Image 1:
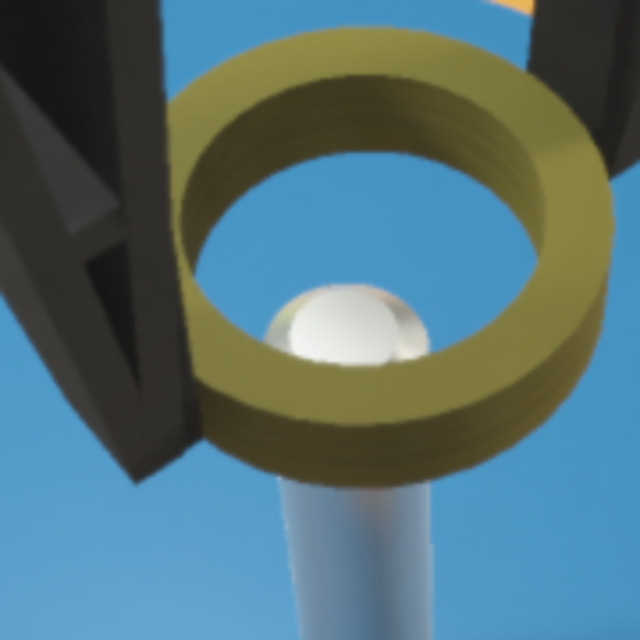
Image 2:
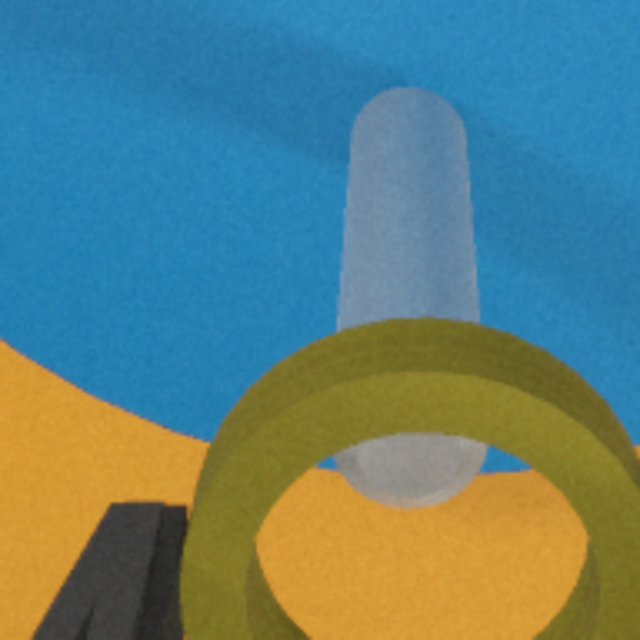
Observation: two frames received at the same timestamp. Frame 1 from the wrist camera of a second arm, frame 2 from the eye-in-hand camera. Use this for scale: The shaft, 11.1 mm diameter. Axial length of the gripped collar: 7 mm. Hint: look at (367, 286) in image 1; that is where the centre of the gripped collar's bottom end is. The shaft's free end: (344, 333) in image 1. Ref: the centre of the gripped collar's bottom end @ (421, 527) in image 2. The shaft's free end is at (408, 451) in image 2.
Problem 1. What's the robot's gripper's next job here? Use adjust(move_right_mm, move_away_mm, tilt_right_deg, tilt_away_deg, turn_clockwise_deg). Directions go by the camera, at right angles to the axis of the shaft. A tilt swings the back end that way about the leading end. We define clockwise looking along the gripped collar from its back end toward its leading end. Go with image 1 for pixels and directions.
adjust(-1.7, 1.0, 0, 0, 0)
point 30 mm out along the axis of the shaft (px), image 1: (320, 7)
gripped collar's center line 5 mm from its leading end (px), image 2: (422, 572)
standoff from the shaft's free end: 6 mm
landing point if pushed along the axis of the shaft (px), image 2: (420, 474)
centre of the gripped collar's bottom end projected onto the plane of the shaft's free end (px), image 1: (370, 345)
